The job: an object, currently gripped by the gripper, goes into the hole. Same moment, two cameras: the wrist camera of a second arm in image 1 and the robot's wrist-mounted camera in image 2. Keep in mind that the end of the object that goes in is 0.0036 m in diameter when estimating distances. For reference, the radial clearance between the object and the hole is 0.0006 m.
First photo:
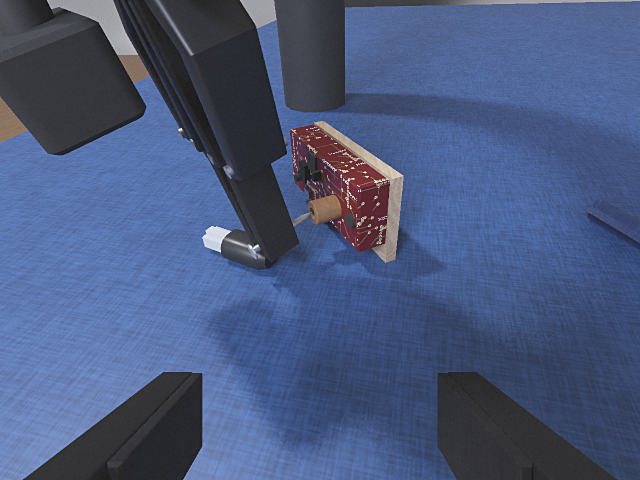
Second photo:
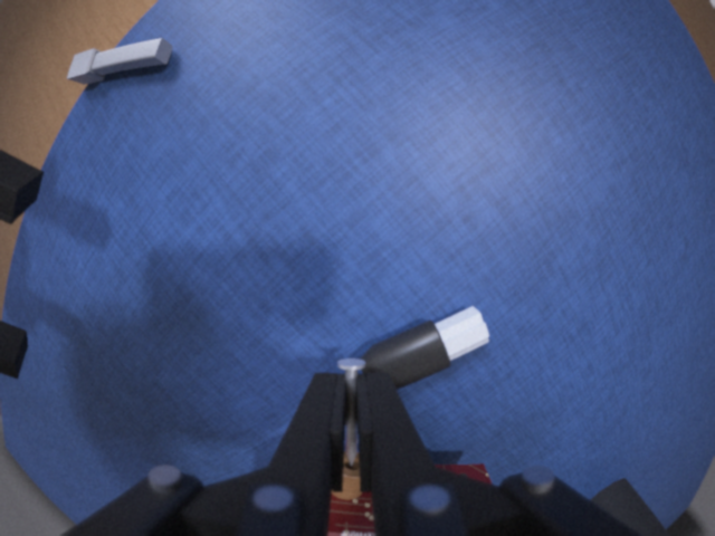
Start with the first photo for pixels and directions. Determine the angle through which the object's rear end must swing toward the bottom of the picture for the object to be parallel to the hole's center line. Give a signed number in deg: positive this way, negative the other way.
-16

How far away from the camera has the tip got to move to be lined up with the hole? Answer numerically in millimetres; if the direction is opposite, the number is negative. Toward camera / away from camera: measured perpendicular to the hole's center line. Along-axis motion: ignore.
0.8

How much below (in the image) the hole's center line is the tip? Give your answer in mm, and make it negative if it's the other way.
-0.6

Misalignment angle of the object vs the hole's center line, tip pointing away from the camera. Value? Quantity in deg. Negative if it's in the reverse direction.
1
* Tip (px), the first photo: (312, 212)
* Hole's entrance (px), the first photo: (312, 213)
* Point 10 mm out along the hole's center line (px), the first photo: (294, 218)
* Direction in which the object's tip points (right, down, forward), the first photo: [0.78, -0.54, 0.30]
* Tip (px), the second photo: (351, 464)
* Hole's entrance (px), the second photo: (352, 463)
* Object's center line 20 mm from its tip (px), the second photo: (351, 413)
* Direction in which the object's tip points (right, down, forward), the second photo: [0.00, 1.00, 0.00]
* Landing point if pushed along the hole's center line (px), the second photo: (351, 465)
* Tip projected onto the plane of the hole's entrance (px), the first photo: (312, 212)

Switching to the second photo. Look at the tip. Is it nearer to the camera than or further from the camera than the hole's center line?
Nearer

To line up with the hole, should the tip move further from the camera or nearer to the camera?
Further
